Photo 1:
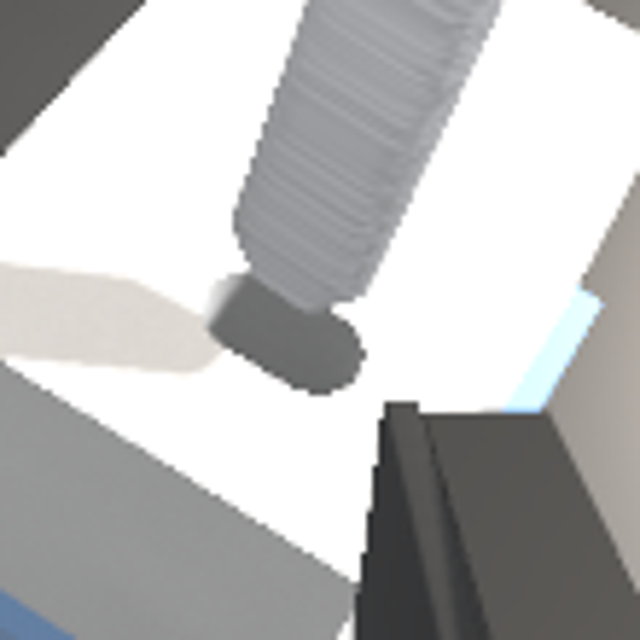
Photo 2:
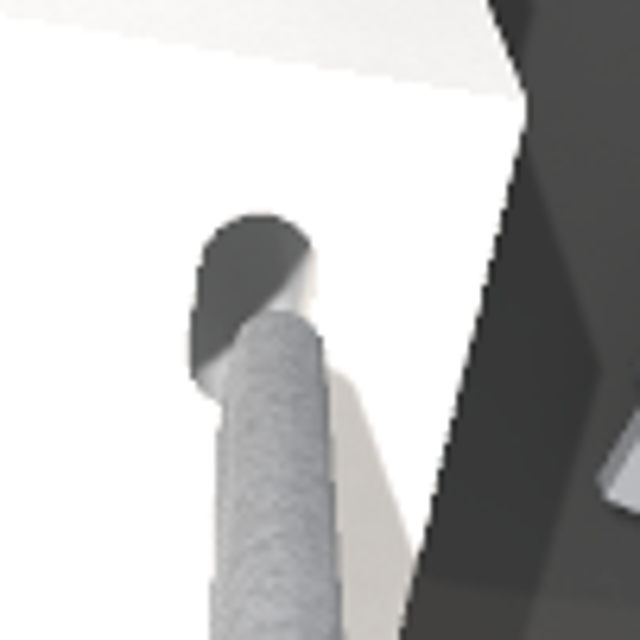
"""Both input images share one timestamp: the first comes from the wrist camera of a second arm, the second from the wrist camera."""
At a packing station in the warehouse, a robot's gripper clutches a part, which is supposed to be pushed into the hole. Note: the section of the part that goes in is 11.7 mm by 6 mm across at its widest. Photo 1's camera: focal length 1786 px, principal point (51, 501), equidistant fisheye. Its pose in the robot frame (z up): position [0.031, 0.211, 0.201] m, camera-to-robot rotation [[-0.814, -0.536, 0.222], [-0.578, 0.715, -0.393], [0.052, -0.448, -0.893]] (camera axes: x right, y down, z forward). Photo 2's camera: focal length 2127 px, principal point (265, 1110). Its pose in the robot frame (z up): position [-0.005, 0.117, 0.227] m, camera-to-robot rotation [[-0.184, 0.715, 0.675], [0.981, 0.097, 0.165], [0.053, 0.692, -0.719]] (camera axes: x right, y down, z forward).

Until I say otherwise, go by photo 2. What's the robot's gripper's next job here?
Tilt the part's back end 2° to the right and 4° further from the camera, pivoting on its leading end. Then push it straight in.
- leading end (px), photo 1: (289, 279)
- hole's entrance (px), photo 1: (283, 331)
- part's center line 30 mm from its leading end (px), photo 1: (400, 7)
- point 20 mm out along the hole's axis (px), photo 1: (329, 180)
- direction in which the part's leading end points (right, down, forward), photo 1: [-0.12, 0.46, 0.88]
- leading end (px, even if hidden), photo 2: (269, 375)
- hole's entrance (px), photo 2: (251, 314)
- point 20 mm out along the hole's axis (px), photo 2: (267, 450)
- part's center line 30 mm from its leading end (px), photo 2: (271, 585)
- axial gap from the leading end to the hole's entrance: 8 mm
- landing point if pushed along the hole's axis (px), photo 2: (263, 323)
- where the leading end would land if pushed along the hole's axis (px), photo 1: (272, 336)
